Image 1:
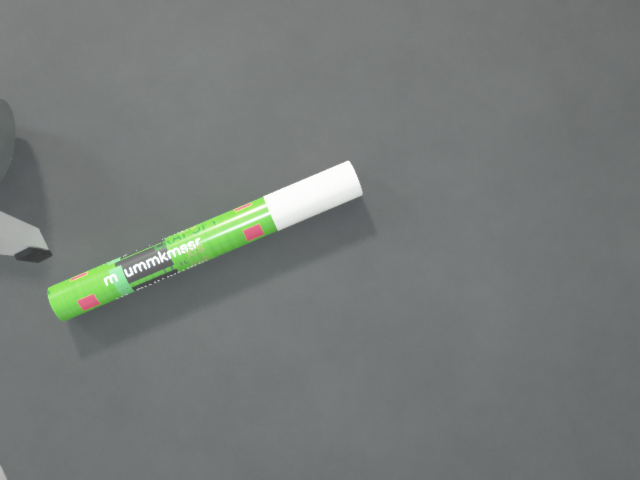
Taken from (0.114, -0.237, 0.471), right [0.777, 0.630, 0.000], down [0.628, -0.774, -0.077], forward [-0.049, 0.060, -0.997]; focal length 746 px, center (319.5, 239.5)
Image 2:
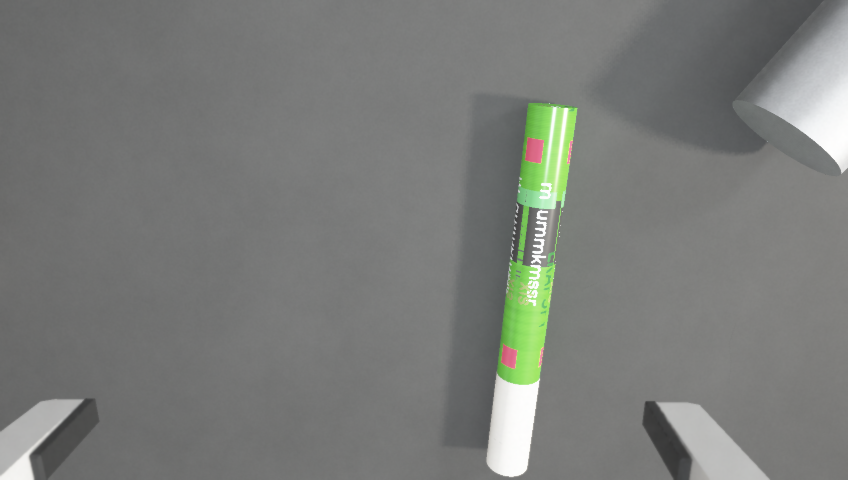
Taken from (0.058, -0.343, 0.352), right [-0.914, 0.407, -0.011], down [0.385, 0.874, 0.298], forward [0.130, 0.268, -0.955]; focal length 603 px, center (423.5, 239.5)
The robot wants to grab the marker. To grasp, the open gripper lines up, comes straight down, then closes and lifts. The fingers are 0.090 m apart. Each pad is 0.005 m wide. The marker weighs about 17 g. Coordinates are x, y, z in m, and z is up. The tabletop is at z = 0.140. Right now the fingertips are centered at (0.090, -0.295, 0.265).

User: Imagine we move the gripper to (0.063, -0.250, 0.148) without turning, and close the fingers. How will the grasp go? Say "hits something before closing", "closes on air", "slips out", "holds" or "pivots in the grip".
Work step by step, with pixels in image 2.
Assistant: Open fingertips: (396, 301) and (643, 301)
Their height above the table: 0.008 m
Way in: clear.
The fingers overlap it by 0.009 m from their tips.
Width at the pads: 0.015 m
Once gripped, the pads press on it about 5° from head-on.
Weight: about 17 g
Center of mass: (527, 301), 0.000 m horizontally from the middle of where it's gripped
The pads can hold that.
Answer: holds
